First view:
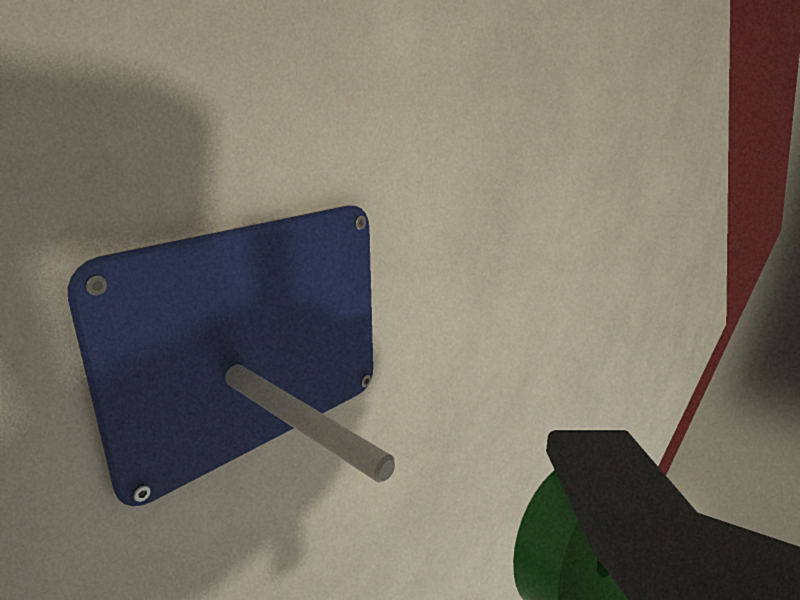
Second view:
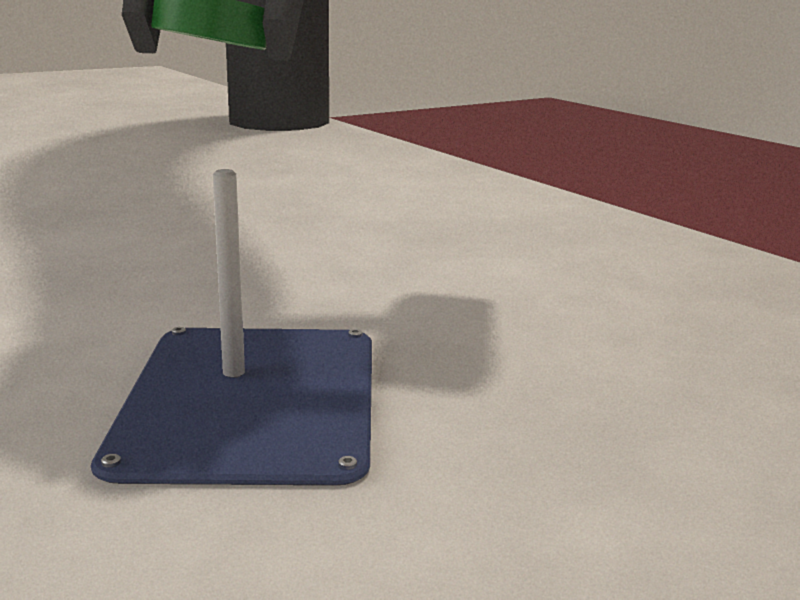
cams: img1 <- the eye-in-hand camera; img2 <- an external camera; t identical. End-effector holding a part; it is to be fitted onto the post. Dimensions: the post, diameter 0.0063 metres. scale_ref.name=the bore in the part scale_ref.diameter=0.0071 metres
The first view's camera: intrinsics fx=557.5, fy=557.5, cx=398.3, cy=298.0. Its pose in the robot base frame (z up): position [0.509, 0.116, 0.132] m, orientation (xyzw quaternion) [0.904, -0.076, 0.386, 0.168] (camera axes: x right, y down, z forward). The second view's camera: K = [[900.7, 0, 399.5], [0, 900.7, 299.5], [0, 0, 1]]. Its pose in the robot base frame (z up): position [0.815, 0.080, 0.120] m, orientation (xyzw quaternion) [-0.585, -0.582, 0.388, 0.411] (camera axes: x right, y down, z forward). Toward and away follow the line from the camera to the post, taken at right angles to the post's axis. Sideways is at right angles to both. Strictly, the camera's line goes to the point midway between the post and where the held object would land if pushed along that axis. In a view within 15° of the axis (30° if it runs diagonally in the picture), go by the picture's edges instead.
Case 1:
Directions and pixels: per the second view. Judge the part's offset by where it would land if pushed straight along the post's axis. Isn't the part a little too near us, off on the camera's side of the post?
Yes

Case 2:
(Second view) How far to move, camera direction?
9.8 mm away from the camera.

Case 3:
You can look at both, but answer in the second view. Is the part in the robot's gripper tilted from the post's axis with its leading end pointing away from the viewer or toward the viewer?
toward

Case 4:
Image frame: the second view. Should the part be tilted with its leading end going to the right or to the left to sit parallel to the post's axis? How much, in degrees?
right, 10.6 degrees

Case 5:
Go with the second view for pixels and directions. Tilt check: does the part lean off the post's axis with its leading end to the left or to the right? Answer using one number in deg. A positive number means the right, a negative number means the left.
-10.6
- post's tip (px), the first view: [387, 470]
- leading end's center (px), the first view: [562, 532]
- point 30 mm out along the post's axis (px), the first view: [508, 546]
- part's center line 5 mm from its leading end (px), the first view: [586, 545]
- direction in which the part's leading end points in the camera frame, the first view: [-0.61, -0.12, 0.78]
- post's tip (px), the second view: [224, 170]
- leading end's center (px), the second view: [209, 38]
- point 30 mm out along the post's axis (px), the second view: [219, 55]
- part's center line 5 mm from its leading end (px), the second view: [212, 17]
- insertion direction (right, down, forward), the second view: [-0.02, 0.93, 0.36]
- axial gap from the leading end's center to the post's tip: 35.0 mm
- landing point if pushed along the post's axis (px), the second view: [216, 179]
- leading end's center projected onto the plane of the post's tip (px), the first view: [419, 450]
